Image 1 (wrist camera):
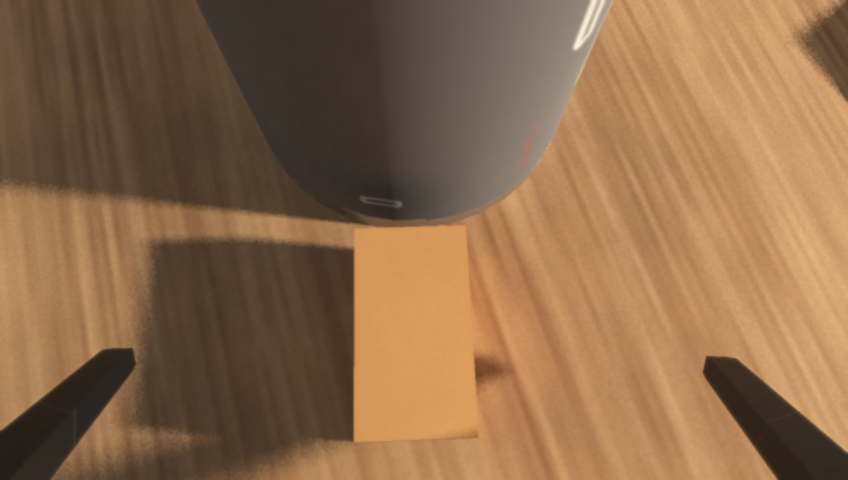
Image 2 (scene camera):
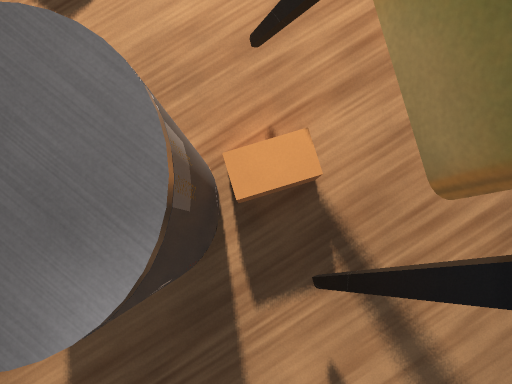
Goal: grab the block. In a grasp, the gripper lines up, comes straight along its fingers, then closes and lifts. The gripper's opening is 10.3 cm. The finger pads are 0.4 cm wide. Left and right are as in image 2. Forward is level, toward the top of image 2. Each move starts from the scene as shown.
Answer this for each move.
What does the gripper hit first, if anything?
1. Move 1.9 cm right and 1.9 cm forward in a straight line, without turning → Nothing
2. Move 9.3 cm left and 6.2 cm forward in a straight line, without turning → The can
